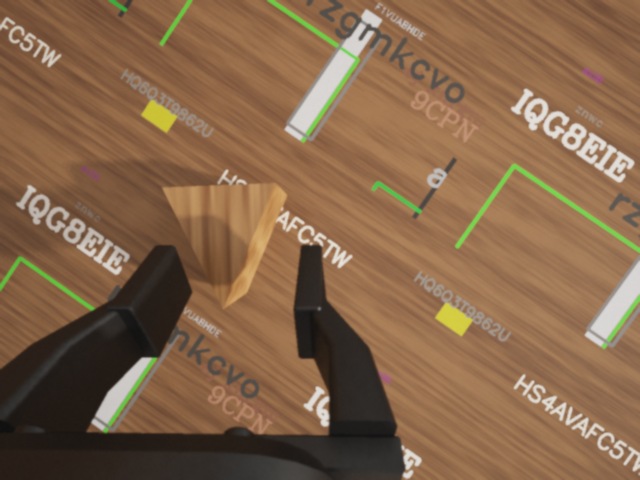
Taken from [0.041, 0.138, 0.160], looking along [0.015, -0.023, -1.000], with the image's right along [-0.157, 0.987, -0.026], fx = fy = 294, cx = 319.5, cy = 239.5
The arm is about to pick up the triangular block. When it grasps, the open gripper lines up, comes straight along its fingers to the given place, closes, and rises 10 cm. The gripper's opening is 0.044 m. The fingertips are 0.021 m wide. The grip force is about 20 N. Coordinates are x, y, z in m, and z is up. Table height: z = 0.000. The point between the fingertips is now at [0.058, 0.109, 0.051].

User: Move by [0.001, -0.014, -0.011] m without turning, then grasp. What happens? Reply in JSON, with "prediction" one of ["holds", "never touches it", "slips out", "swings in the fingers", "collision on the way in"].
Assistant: {"prediction": "slips out"}

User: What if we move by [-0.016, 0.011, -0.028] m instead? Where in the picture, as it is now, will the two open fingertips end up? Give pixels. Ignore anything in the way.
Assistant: [242, 232] and [337, 231]

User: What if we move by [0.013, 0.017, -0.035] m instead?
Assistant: [248, 294] and [337, 294]
